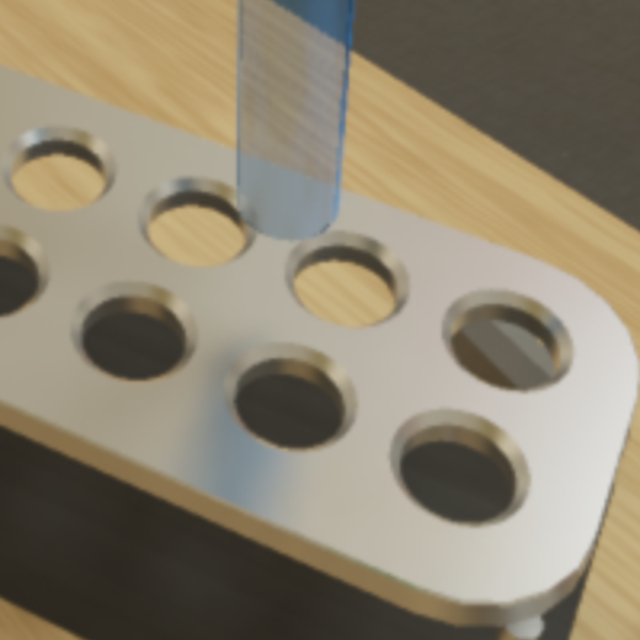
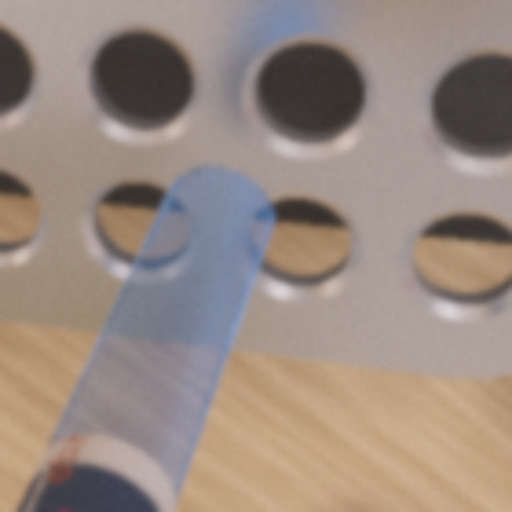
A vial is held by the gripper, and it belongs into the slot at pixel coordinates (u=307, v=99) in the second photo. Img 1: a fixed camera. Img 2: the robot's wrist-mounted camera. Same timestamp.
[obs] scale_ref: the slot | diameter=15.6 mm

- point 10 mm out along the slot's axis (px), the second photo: (298, 129)
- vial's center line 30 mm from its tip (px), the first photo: (293, 58)
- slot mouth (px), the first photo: (346, 277)
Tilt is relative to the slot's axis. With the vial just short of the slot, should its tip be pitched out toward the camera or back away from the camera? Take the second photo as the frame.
Back away from the camera
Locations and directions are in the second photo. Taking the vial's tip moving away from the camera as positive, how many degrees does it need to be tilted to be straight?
5.6°
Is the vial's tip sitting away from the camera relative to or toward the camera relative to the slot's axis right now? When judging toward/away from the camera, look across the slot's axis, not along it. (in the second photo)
away
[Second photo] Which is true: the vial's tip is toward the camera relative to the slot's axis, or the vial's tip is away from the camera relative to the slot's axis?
away
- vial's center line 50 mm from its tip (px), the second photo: (112, 473)
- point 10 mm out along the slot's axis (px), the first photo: (355, 233)
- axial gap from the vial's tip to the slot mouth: 19 mm
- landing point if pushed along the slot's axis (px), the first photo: (274, 293)
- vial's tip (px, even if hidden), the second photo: (220, 209)
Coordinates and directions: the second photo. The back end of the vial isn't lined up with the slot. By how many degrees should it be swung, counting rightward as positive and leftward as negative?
+1.5°
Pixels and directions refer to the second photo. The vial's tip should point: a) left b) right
a
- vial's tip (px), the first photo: (287, 204)
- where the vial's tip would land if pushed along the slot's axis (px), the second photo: (244, 145)
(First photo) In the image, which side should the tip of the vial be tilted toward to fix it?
Left
